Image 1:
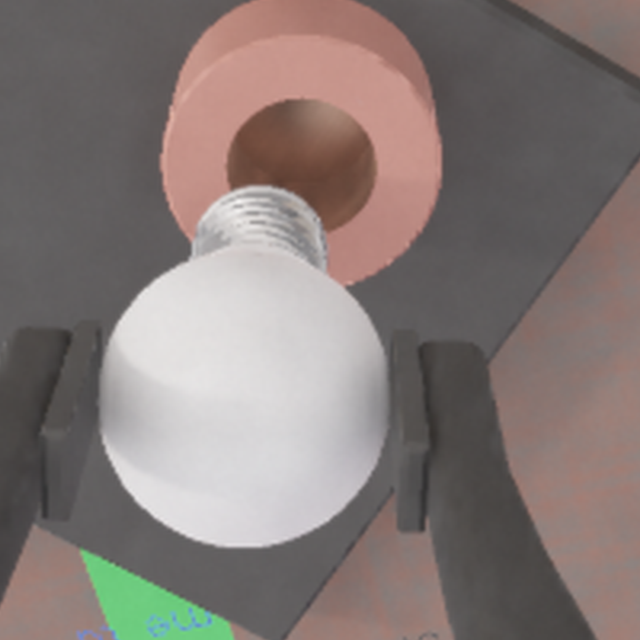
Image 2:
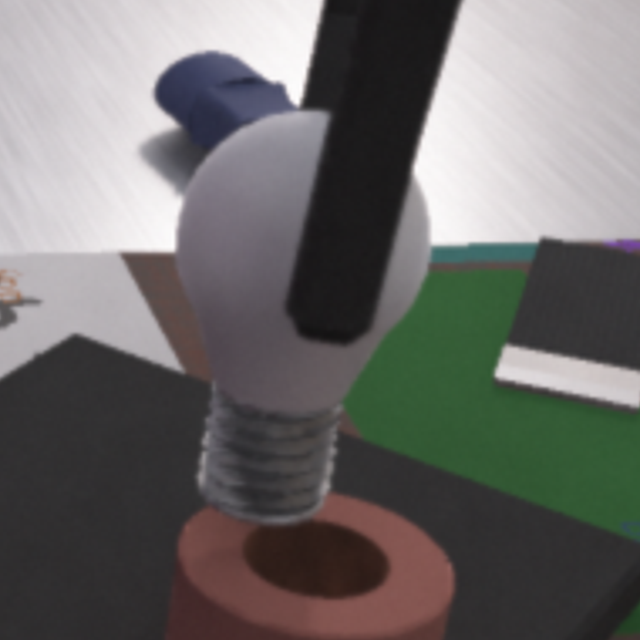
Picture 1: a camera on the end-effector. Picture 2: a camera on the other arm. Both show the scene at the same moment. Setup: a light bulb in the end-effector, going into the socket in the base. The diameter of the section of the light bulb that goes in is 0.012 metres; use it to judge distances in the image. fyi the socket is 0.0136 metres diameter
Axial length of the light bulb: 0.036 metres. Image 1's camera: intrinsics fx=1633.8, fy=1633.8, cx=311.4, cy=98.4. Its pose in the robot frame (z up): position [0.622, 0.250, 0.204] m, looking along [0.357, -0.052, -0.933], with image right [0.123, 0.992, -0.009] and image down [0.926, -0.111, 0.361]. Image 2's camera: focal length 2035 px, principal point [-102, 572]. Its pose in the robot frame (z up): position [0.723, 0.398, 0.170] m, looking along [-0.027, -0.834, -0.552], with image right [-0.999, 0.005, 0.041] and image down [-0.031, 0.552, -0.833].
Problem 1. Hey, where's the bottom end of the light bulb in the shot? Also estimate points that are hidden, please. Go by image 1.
[261, 243]
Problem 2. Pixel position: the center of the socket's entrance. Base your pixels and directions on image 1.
[301, 168]
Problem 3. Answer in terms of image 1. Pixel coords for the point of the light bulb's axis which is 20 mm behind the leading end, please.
[249, 358]
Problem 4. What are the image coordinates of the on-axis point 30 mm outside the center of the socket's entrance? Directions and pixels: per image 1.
[295, 334]
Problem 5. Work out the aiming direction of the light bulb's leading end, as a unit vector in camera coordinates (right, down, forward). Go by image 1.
[0.02, -0.36, 0.93]
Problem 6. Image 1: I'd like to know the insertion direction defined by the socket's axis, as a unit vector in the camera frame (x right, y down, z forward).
[0.01, -0.36, 0.93]
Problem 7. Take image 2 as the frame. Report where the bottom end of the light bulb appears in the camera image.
[261, 495]
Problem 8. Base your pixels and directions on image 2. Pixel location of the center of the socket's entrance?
[315, 557]
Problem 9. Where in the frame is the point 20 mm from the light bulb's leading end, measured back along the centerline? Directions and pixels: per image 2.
[292, 298]
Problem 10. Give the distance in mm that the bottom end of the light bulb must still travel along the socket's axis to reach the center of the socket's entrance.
4 mm
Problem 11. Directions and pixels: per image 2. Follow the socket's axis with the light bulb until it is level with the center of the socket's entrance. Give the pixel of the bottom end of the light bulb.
[255, 531]
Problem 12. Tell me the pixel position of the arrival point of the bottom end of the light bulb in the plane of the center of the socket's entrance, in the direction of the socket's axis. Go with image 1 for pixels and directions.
[263, 223]
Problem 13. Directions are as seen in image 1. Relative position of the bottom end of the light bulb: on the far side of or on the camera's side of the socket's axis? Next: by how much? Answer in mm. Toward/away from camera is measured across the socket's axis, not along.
6 mm to the far side
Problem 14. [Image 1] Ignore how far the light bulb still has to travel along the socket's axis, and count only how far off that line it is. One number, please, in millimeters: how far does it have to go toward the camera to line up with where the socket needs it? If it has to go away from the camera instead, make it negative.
+6 mm
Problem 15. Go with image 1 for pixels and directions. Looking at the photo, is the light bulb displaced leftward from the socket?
Yes
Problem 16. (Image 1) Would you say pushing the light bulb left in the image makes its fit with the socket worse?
Yes
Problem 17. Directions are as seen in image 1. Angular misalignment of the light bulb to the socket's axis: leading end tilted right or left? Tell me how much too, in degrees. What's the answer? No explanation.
1 deg right
